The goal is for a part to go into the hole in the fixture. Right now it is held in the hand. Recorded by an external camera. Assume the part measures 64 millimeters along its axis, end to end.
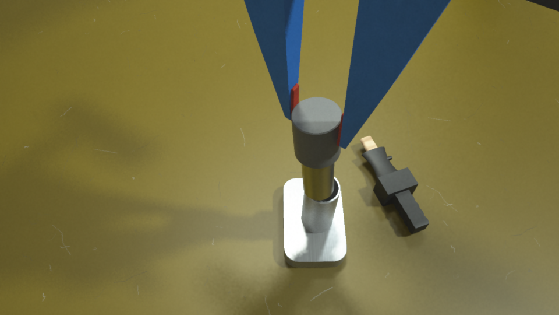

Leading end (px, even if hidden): [318, 189]
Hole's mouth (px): [322, 187]
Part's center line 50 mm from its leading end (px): [317, 134]
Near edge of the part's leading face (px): [316, 199]
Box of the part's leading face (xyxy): [306, 179, 330, 199]
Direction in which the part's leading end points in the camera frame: [0.09, 0.60, 0.79]
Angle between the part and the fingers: 6.1°
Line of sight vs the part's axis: 32.8°
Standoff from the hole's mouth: 4 mm
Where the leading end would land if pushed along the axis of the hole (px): [318, 191]
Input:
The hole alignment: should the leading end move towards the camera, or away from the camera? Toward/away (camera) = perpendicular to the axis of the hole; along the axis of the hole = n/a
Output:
Away
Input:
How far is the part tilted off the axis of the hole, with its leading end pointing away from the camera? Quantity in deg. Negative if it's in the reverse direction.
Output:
-2.6
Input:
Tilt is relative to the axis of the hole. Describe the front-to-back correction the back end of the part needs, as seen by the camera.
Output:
Leaning toward the camera
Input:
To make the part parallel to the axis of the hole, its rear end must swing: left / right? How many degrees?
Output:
Right, 6.0°
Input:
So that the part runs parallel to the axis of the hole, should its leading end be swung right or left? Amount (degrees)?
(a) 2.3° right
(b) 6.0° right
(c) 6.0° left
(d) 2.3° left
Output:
c
